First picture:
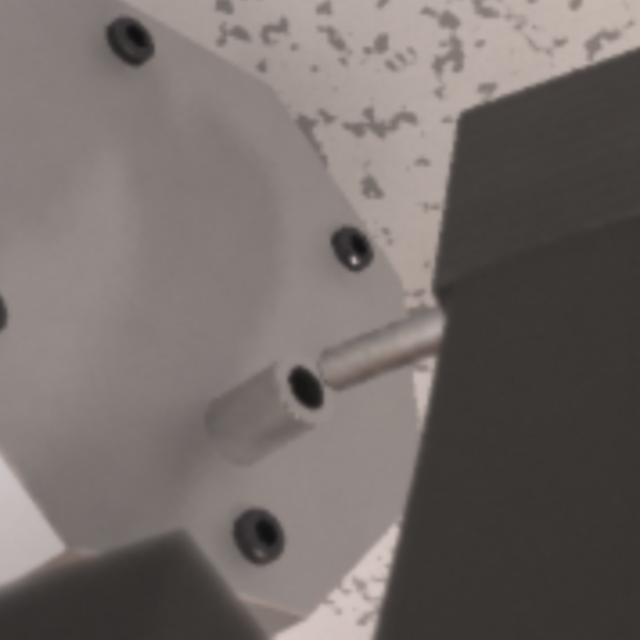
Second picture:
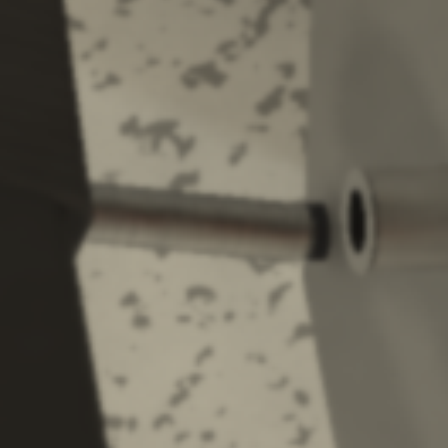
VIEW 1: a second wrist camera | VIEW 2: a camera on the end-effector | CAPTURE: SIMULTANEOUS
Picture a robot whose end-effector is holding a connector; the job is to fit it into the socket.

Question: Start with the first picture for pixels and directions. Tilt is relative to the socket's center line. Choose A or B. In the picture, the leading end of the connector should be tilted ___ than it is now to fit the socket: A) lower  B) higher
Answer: A
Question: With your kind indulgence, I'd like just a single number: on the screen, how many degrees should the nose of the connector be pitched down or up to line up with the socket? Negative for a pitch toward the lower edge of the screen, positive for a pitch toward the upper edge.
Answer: -9°
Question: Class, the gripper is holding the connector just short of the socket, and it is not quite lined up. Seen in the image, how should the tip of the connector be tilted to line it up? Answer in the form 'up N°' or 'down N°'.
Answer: down 9°
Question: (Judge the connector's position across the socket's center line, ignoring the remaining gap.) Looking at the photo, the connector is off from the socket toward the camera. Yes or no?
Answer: Yes
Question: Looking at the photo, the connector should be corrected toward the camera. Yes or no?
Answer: No
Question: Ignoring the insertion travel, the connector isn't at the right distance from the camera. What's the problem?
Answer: It's too close to the camera.
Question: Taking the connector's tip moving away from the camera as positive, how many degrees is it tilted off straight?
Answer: -5°
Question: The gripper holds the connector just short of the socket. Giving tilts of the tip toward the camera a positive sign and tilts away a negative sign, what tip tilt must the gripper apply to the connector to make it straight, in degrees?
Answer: -5°
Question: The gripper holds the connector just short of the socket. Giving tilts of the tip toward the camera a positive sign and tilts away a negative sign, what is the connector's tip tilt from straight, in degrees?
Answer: +5°
